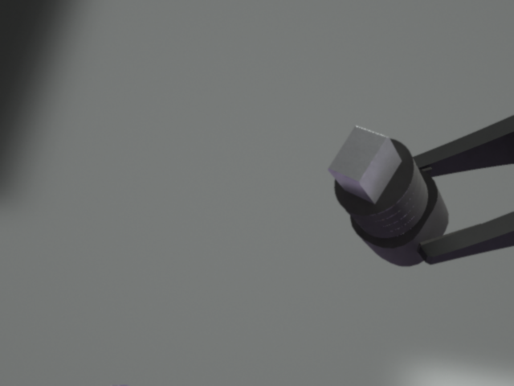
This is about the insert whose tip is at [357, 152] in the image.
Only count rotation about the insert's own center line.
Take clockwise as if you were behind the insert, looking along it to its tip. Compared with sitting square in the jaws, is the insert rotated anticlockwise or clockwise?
clockwise

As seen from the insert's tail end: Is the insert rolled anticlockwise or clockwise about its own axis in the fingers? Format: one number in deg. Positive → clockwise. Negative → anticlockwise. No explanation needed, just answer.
27.0
